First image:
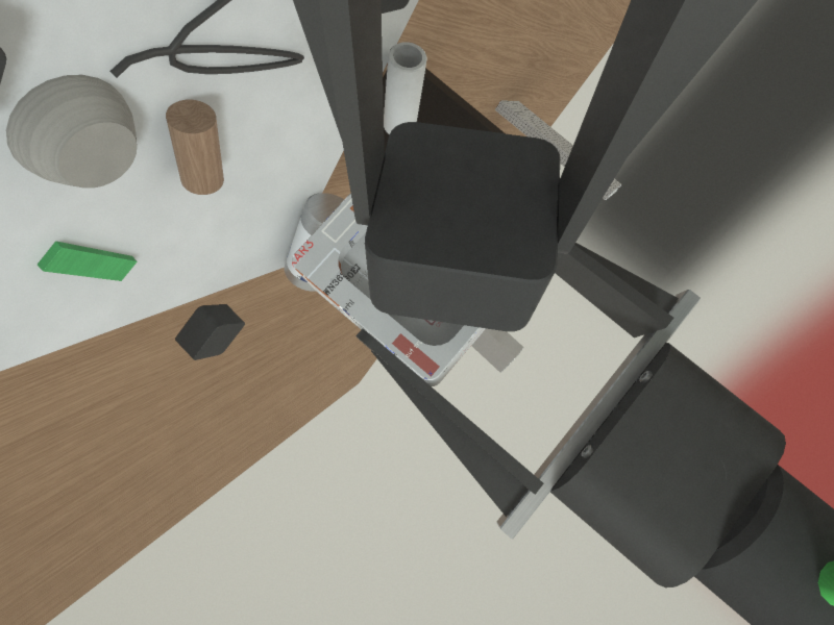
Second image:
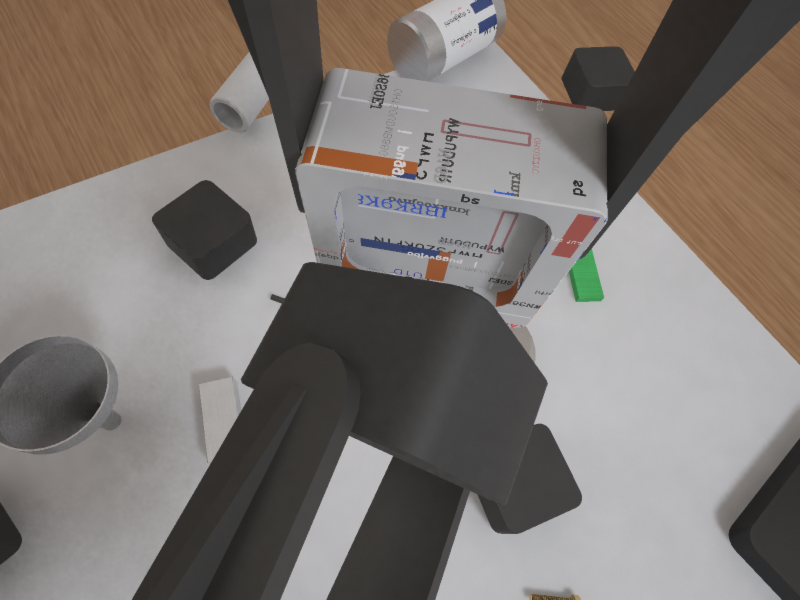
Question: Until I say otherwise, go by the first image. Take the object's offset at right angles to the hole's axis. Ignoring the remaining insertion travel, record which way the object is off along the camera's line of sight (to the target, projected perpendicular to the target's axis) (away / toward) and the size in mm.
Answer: Toward, 9 mm

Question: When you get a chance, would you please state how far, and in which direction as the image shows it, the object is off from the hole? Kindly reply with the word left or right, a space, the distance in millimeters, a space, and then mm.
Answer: right 9 mm

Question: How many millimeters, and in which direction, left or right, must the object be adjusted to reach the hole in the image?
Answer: 9 mm, left

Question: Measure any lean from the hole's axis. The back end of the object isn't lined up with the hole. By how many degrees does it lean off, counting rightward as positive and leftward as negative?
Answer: +5°

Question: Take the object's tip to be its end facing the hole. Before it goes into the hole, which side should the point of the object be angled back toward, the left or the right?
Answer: It should be angled back toward the right.

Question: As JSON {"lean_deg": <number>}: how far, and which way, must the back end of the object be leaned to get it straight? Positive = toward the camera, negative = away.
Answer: {"lean_deg": 14}

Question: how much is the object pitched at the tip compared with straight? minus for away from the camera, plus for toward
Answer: +14°

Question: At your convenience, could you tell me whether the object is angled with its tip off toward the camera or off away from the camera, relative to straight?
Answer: Toward

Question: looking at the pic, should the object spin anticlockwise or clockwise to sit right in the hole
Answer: clockwise

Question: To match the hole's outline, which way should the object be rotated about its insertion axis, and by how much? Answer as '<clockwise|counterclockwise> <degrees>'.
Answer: clockwise 32

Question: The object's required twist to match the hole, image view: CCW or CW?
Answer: CW
